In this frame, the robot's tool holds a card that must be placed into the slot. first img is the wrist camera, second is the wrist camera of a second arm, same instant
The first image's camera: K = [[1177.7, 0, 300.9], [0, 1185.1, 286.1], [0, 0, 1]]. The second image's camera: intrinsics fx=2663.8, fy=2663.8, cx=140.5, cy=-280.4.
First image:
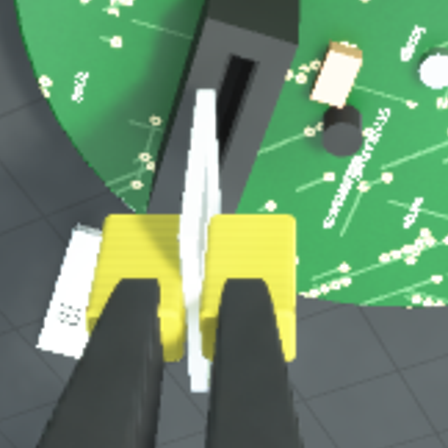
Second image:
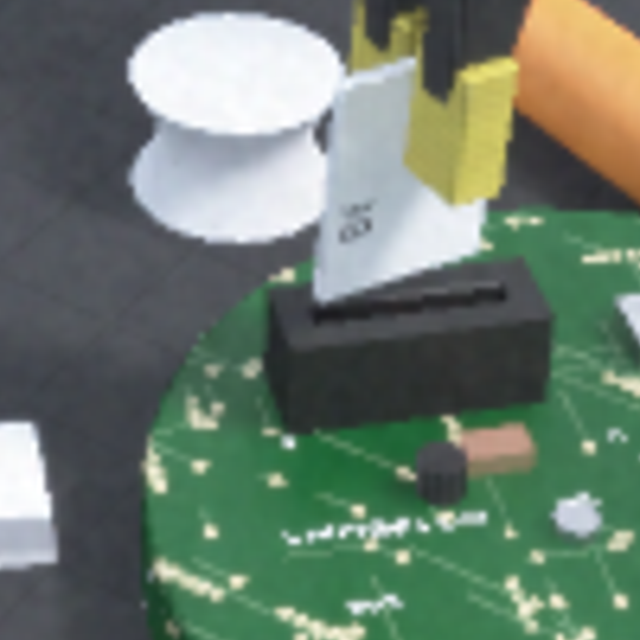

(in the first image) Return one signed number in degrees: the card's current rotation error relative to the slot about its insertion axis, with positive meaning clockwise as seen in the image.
-18
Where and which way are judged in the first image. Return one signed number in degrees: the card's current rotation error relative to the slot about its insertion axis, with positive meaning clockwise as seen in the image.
-18
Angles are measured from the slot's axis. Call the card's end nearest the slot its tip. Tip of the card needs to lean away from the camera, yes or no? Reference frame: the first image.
No
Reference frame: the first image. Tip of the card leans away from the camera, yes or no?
Yes
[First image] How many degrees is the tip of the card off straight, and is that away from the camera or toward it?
3°, away from the camera
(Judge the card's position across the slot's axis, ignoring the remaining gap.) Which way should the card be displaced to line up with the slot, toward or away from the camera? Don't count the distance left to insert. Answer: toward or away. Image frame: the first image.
toward
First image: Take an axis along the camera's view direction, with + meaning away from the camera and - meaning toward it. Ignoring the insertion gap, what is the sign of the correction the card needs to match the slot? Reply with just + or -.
-
